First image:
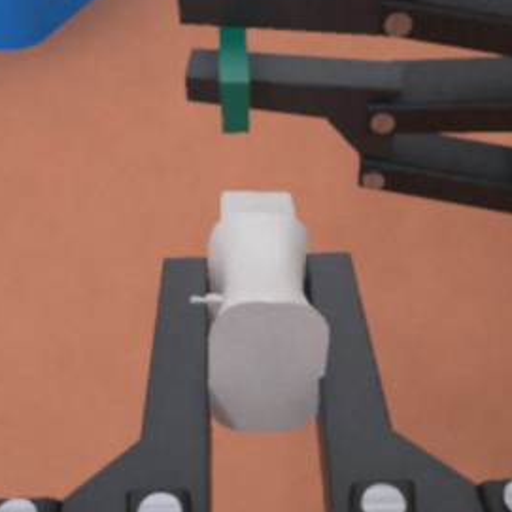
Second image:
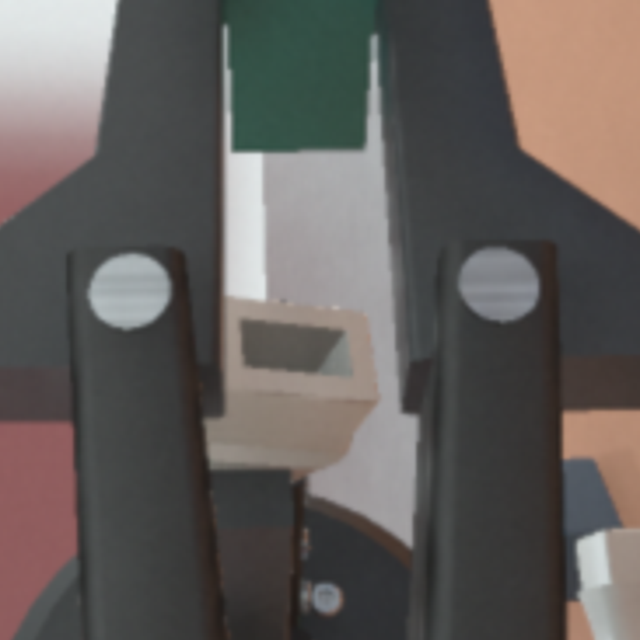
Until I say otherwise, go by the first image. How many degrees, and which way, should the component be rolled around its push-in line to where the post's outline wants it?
4° counterclockwise.

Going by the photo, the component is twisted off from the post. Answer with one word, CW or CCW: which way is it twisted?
CW

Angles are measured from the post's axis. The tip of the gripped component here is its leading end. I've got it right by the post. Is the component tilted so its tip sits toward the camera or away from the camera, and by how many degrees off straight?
Tip away from the camera, 20°

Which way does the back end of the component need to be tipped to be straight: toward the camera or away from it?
The back end needs to be tipped away from the camera.

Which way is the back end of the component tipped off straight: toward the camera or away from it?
The back end is tipped toward the camera.

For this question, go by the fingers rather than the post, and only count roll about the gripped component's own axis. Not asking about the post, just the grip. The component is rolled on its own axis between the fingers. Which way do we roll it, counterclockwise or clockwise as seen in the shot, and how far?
Counterclockwise, 4°

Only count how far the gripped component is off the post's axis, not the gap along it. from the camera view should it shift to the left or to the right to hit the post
to the left

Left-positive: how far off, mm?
-2.1 mm
